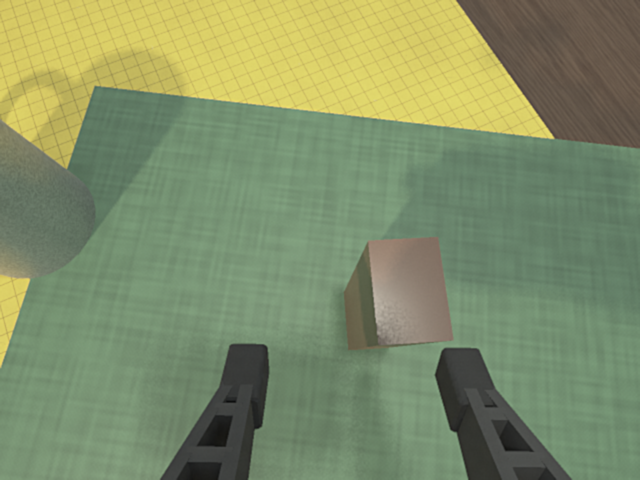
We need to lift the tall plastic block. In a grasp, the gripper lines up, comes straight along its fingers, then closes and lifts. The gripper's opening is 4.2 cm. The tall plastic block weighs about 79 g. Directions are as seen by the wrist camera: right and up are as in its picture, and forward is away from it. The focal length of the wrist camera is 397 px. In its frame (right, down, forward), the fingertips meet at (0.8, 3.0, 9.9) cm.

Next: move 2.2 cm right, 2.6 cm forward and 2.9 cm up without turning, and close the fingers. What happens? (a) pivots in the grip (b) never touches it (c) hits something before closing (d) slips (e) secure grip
b

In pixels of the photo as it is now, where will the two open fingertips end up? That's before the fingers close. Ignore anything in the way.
(351, 242) and (484, 245)
